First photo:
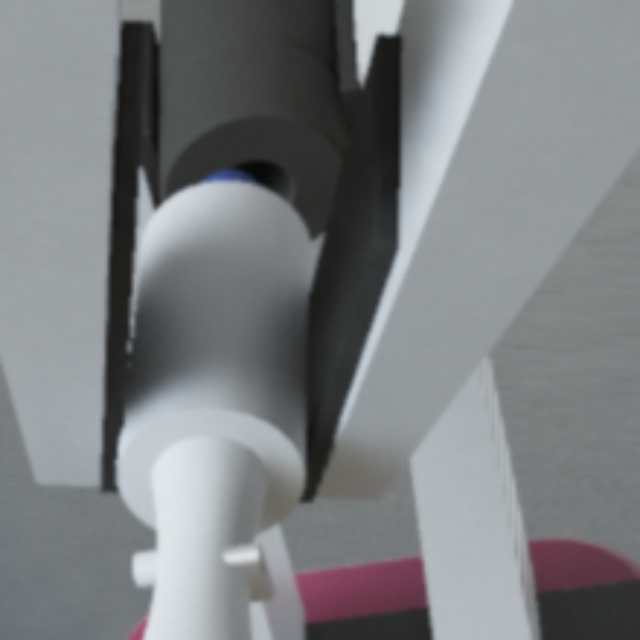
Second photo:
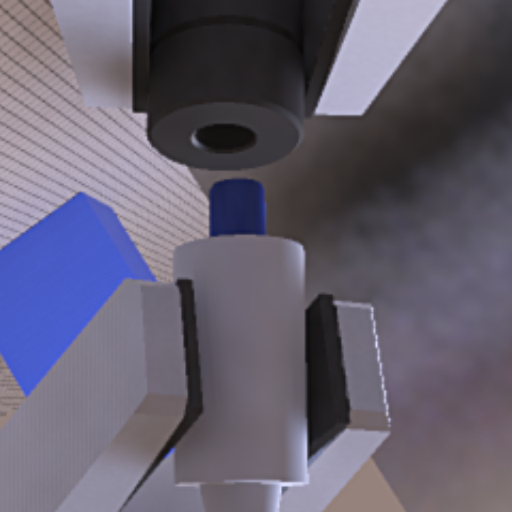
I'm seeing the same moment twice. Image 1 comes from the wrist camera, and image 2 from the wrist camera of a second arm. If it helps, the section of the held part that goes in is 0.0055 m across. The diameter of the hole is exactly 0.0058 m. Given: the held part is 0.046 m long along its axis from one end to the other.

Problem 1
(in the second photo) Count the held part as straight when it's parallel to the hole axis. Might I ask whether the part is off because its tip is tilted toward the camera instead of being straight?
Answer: Yes
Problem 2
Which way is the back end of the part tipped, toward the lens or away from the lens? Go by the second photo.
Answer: Away from the lens
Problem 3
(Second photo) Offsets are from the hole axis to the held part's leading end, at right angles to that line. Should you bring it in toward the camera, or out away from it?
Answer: In toward the camera
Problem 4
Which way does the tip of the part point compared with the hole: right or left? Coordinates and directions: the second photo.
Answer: Left
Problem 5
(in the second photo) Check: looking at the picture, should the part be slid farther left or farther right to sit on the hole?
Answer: Farther left
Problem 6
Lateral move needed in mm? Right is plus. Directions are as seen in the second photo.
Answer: -1.3 mm
